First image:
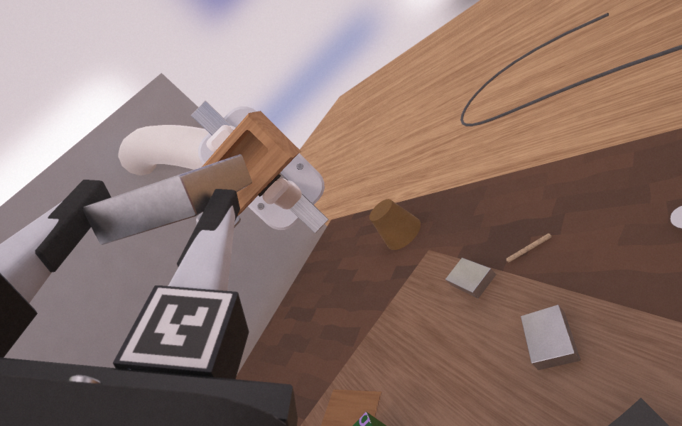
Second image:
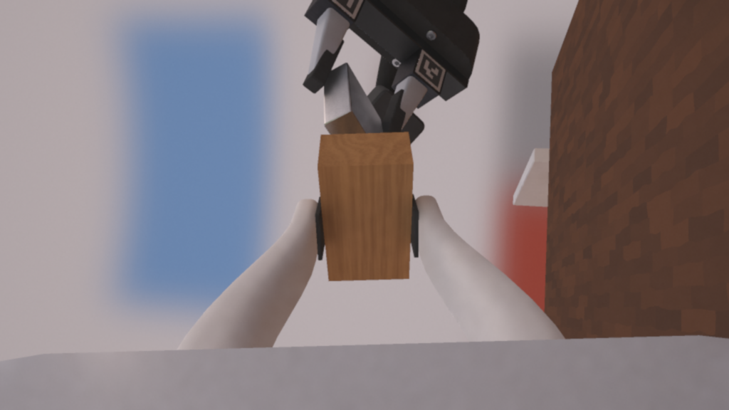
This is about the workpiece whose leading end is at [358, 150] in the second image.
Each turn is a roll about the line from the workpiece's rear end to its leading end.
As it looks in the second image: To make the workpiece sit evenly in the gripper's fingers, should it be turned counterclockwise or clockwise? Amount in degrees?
Counterclockwise, 21°
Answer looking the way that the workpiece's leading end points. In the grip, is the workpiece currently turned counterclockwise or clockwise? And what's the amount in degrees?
Counterclockwise, 21°
